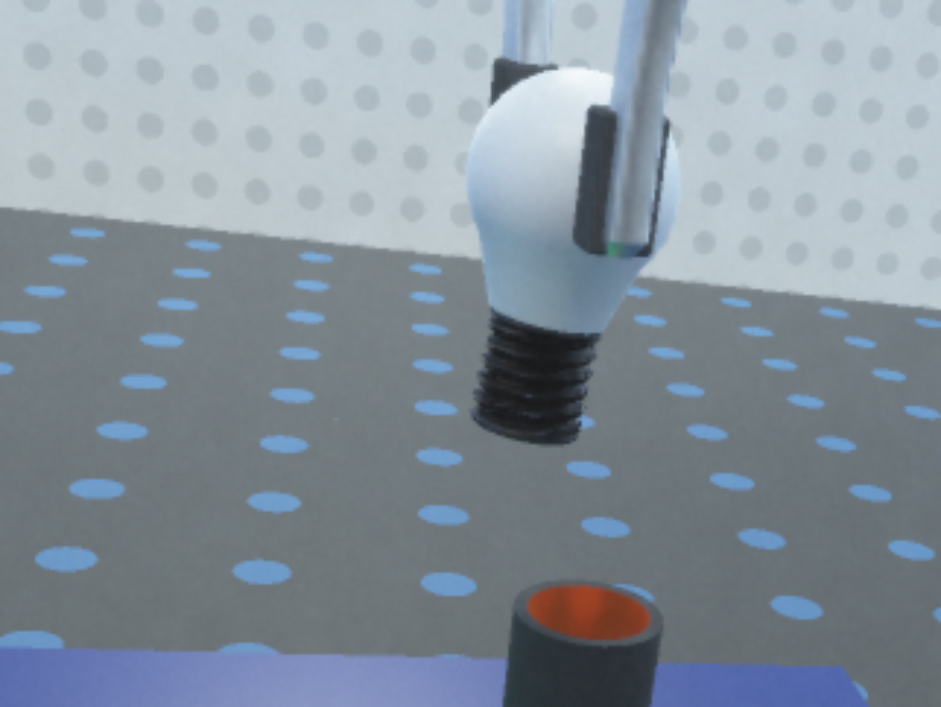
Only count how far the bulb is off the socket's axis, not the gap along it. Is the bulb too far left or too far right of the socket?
left
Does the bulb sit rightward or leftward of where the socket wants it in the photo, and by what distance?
Leftward, 10.5 mm
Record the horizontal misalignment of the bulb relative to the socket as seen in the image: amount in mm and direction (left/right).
10.5 mm left
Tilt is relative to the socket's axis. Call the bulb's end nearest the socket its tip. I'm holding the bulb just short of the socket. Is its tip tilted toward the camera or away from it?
Toward the camera.
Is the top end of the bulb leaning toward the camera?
No
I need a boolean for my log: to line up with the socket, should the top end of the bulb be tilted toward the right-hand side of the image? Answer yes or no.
no
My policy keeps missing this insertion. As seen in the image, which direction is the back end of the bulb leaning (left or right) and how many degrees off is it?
Right, 5 degrees
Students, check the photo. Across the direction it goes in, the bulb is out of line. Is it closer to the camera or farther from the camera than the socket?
Farther
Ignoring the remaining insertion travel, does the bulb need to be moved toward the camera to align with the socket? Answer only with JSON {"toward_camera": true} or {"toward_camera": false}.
{"toward_camera": true}
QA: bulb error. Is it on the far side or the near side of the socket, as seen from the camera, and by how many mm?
Far side, 12.4 mm
